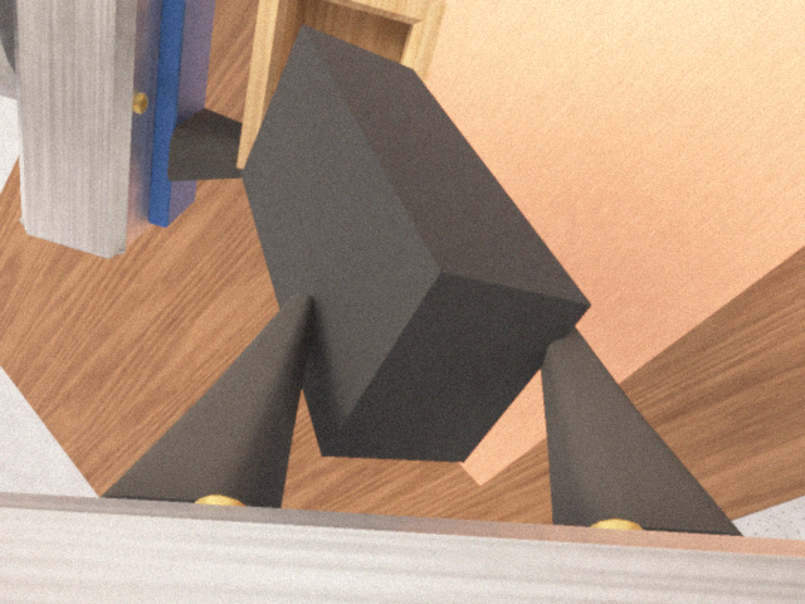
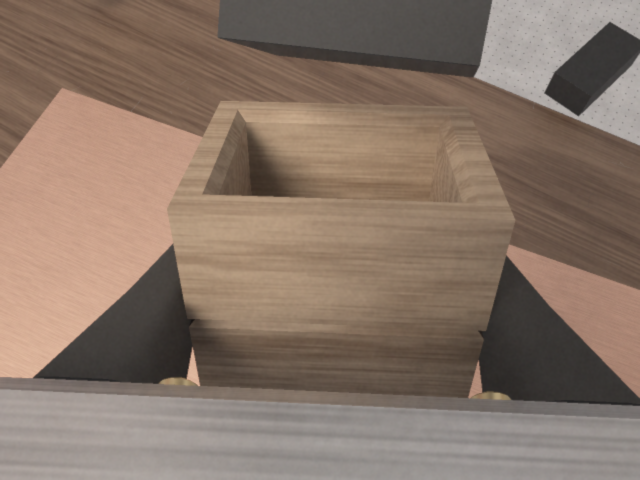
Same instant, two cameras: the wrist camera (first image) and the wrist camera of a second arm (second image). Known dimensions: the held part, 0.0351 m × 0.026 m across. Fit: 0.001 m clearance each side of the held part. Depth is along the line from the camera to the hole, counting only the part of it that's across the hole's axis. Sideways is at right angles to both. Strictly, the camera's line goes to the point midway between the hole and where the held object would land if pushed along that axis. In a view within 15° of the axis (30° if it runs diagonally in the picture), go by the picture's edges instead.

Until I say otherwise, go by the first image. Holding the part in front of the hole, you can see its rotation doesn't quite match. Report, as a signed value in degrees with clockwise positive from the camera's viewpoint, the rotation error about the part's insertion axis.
+12.5 degrees

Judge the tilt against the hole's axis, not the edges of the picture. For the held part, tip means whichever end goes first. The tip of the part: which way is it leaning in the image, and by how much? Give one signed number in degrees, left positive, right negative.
21.8°

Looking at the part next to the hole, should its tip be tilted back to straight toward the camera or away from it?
Its tip should be tilted back away from the camera.

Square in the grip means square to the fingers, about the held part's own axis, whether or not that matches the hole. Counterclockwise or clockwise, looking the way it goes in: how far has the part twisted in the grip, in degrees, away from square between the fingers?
clockwise, 28.1 degrees

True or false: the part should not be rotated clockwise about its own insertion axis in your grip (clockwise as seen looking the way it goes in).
True

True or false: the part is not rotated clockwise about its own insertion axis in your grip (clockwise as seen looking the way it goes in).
False

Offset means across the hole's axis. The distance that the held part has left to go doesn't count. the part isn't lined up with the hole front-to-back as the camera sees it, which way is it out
back, away from the camera

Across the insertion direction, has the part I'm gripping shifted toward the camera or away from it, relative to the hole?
It has shifted away from the camera.
